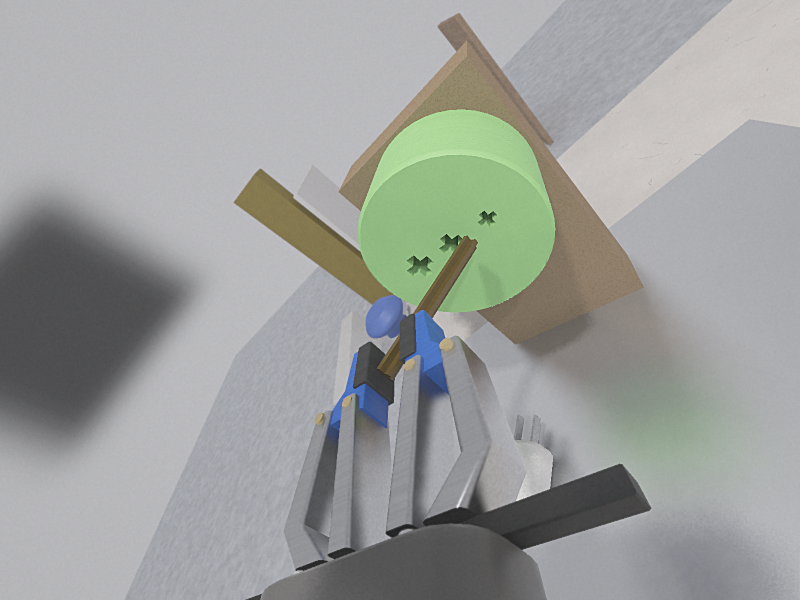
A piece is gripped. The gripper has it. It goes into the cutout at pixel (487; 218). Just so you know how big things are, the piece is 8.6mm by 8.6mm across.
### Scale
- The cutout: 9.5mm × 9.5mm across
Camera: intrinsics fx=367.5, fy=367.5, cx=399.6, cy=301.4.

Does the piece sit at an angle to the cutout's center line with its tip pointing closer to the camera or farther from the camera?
closer

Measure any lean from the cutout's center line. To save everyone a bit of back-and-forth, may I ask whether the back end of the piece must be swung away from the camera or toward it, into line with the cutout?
Toward
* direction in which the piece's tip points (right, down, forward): [0.53, -0.77, 0.37]

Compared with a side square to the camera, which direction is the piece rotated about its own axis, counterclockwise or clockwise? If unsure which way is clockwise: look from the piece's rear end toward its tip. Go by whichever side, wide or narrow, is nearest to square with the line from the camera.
clockwise
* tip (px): x=470, y=242
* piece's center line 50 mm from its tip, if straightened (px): x=471, y=315
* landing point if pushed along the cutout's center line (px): x=470, y=232
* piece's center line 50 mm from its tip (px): x=419, y=321

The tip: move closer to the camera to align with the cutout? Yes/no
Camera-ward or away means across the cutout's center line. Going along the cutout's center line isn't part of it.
yes
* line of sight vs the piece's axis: 55 degrees

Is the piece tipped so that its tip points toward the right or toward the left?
Its tip points toward the right.

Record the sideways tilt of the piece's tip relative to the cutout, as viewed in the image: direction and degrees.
Right, 28°
